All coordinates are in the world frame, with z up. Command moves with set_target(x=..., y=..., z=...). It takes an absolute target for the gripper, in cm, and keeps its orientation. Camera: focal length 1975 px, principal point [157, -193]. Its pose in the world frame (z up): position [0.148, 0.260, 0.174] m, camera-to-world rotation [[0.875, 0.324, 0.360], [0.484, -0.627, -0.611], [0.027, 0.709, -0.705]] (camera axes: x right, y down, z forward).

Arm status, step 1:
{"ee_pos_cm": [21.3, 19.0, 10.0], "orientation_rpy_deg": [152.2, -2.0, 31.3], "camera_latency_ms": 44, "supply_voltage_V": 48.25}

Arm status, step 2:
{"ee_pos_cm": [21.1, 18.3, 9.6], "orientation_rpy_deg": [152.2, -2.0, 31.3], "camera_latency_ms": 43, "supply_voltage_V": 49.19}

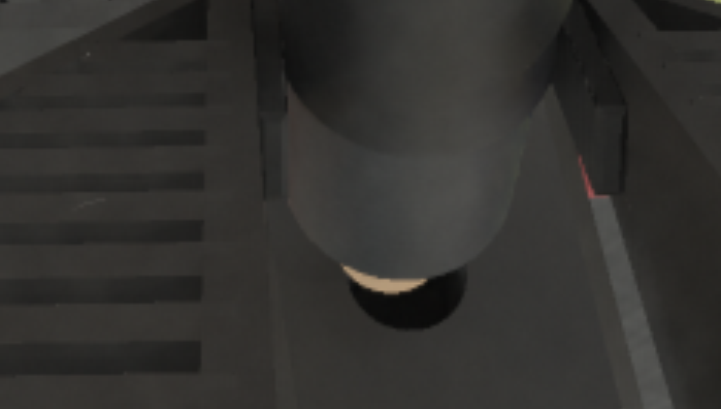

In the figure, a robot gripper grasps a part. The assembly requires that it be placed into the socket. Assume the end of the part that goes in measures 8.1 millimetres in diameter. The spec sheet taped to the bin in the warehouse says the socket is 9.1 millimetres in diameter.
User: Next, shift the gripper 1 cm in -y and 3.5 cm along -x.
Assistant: set_target(x=17.6, y=17.3, z=9.6)

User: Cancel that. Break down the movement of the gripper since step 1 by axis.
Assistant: [-0.2, -0.7, -0.4]

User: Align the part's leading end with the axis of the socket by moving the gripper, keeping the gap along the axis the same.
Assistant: set_target(x=21.2, y=18.4, z=9.6)
